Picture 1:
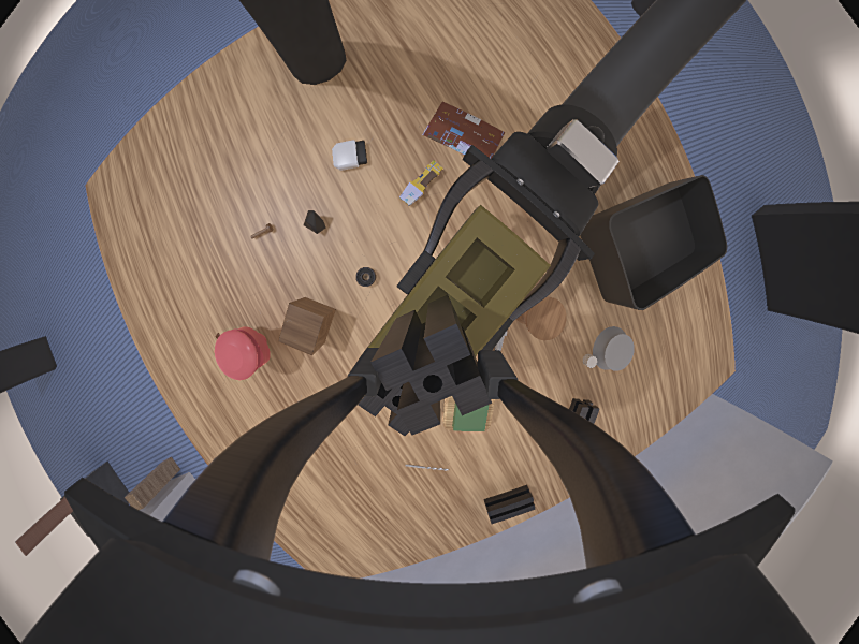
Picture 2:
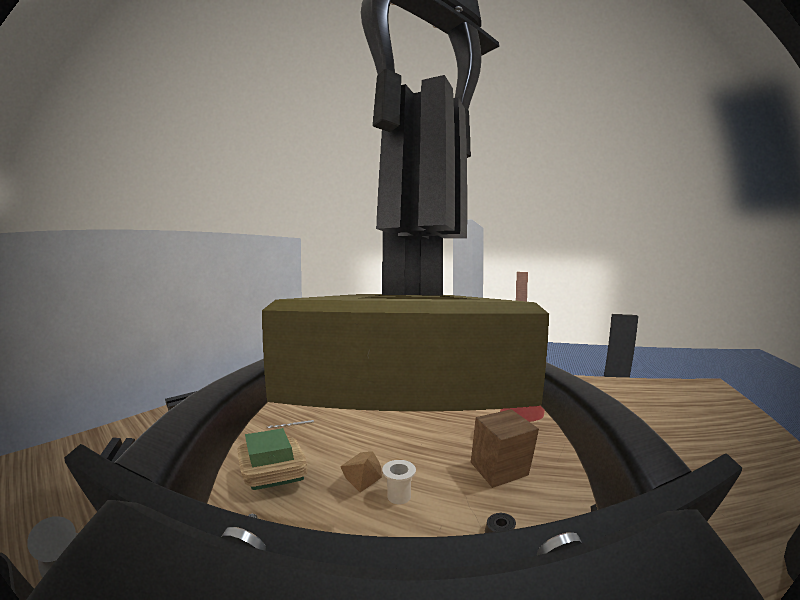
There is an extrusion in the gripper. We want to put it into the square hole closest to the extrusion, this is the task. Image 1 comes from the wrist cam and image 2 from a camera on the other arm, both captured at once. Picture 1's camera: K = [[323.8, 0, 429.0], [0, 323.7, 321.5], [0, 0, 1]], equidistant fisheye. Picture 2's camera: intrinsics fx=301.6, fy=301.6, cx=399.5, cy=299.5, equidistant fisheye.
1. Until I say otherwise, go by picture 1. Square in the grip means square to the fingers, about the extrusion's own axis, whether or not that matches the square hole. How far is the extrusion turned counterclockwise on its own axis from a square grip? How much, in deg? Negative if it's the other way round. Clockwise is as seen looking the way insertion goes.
26
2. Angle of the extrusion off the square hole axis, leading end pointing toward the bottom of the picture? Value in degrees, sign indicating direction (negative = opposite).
2
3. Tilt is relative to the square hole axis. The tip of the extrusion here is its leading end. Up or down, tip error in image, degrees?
Down 2°
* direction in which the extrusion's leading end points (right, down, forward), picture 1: [0.02, -0.21, 0.98]
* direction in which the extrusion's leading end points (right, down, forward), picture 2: [-0.04, 1.00, 0.04]
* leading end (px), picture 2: [424, 233]
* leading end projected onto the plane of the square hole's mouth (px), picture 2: [423, 295]
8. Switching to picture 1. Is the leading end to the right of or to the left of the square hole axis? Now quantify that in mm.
left, 5.4 mm
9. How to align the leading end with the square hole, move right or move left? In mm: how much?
right, 5.4 mm
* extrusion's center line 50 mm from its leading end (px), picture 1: [433, 363]
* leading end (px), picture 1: [433, 331]
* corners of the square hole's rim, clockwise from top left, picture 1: [438, 285], [477, 316], [446, 353], [407, 324]
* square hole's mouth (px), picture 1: [442, 320]
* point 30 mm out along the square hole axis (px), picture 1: [444, 333]
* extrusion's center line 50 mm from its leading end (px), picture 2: [426, 131]
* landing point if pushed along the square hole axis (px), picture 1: [433, 319]
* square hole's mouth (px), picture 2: [413, 295]
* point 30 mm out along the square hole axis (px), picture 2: [414, 224]
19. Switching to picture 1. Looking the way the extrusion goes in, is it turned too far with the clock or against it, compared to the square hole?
With it
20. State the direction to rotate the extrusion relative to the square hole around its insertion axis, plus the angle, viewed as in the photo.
counterclockwise, 27°
